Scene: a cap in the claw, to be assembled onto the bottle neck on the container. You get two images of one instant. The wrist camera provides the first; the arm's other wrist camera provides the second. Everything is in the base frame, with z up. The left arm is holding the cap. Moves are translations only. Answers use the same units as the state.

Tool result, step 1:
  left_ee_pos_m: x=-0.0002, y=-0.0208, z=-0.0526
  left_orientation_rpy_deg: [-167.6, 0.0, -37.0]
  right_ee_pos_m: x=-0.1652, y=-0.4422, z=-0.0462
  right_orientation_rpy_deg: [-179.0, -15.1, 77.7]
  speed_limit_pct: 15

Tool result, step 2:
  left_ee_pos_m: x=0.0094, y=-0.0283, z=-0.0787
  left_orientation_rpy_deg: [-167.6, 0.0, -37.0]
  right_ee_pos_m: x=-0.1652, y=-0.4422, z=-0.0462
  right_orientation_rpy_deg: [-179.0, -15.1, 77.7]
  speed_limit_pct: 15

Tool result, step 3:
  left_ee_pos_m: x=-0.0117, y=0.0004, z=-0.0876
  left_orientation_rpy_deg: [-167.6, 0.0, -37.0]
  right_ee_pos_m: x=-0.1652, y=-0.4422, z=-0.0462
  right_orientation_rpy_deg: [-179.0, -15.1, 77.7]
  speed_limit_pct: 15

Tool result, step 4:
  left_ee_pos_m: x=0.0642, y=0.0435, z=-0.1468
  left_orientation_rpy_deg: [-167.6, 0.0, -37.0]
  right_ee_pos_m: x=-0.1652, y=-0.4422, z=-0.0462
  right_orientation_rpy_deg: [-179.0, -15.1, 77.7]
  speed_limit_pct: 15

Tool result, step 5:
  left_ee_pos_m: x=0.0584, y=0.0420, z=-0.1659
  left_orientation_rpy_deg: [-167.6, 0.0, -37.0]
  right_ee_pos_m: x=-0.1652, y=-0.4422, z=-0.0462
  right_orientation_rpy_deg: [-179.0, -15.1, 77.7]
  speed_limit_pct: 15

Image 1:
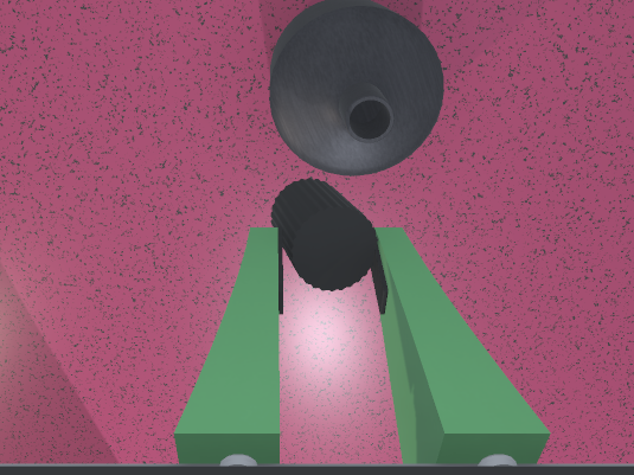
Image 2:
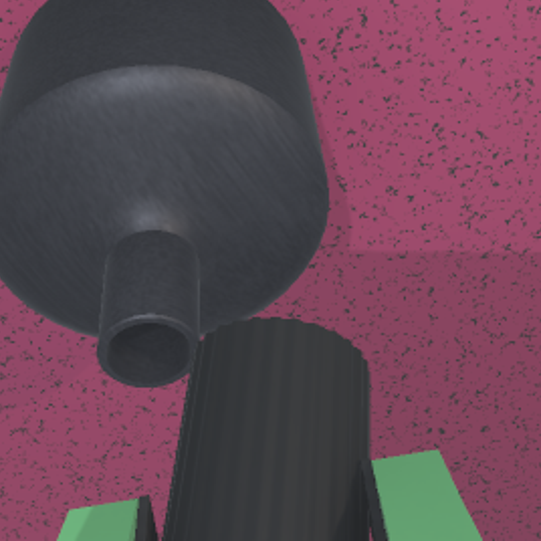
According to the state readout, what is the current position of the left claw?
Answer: x=0.0584, y=0.0420, z=-0.1659

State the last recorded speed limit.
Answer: 15%

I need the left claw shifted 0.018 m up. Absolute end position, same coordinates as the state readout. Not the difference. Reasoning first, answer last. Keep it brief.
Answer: Now at x=0.0584, y=0.0420, z=-0.1659
Move by x=0.0000, y=0.0000, z=0.0180
x: 0.0584 + 0.0000 = 0.0584
y: 0.0420 + 0.0000 = 0.0420
z: -0.1659 + 0.0180 = -0.1479
So: x=0.0584, y=0.0420, z=-0.1479

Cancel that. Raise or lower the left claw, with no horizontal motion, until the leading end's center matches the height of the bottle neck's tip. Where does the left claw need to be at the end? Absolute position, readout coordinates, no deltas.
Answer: x=0.0584, y=0.0420, z=-0.1883
